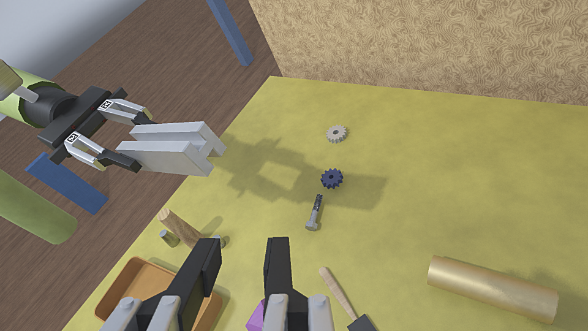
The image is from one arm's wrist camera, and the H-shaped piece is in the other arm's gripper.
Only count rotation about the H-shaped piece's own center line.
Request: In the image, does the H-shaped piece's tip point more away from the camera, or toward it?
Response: toward
